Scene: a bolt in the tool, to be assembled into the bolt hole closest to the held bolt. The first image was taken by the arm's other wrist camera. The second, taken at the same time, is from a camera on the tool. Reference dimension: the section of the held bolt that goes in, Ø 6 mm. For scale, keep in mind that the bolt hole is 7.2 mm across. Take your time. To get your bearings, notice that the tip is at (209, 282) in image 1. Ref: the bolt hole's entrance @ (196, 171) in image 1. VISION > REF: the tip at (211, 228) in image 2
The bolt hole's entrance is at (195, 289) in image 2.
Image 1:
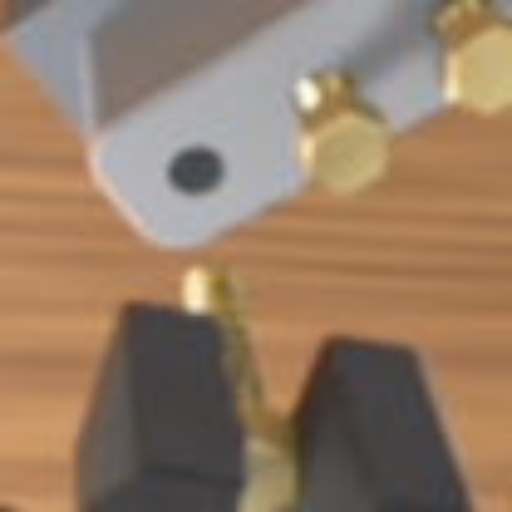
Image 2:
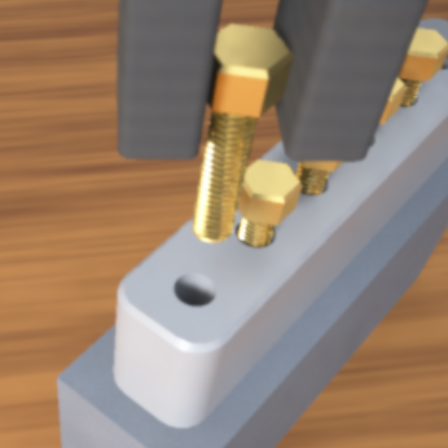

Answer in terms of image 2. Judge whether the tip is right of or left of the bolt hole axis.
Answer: Right
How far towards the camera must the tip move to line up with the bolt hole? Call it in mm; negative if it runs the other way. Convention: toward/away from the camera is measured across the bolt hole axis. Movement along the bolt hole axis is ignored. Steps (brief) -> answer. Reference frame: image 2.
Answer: Image 2: tip at (211, 228), bolt hole at (195, 289)
Image 1: tip at (209, 282), bolt hole at (196, 171)
Let g be the gap along the axis, d the offset away from image 2's camera, and s the offset to the right in image 2
s ≈ 0.8 mm
In image 2 it looks 9.1 mm out along the axis: 0.64 g + 0.77 d = 9.1
In image 1 it looks 12.2 mm out along the axis: 0.57 g - 0.64 d + 0.51 s = 12.2
Solving: g = 17.6 mm, d = -2.8 mm
So: -2.8
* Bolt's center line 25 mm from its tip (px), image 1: (242, 449)
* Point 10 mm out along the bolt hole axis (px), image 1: (207, 220)
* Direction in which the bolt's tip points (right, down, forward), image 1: [-0.04, -0.50, 0.86]
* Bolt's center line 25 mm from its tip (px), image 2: (241, 81)
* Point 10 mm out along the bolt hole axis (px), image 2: (202, 249)
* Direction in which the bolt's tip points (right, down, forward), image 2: [0.00, 0.58, 0.82]
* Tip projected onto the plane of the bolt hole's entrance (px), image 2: (197, 302)
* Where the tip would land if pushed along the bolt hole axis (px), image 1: (191, 190)
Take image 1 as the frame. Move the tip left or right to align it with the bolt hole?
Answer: Right
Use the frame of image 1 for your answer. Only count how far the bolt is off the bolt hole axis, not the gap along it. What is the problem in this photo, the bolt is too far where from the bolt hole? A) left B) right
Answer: A
